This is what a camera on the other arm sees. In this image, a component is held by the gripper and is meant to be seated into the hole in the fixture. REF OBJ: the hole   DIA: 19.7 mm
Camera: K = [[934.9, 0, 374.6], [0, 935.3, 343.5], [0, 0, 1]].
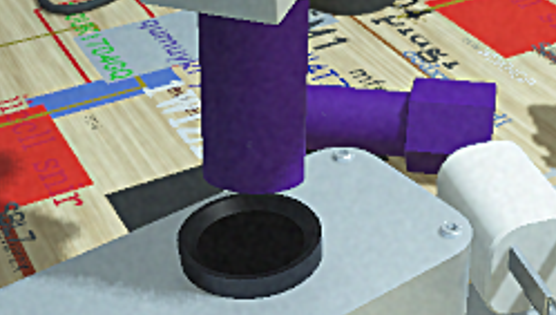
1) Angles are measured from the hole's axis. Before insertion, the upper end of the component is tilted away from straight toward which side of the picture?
Right
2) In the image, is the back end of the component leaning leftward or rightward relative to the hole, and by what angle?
Rightward, 7°
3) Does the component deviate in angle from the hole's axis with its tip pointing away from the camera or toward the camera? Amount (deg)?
Toward, 13°
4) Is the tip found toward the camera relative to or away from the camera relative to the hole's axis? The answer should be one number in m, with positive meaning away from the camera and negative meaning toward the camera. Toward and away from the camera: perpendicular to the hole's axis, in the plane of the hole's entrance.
0.0038
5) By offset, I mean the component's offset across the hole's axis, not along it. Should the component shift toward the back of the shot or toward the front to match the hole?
Toward the front
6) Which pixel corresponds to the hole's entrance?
(249, 233)
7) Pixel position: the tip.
(254, 175)
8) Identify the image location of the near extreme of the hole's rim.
(253, 267)
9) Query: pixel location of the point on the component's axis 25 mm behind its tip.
(253, 29)
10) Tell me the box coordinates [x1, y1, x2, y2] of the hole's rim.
[195, 201, 303, 267]
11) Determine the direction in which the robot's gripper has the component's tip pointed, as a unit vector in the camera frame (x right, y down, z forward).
[-0.06, 0.86, 0.51]
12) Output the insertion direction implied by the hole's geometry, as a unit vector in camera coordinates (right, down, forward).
[0.01, 0.72, 0.69]
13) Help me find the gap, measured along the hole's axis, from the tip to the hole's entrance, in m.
0.0097 m
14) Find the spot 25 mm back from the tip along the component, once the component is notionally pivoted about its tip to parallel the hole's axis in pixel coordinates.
(238, 42)
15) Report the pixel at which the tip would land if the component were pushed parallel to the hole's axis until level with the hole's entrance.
(259, 219)
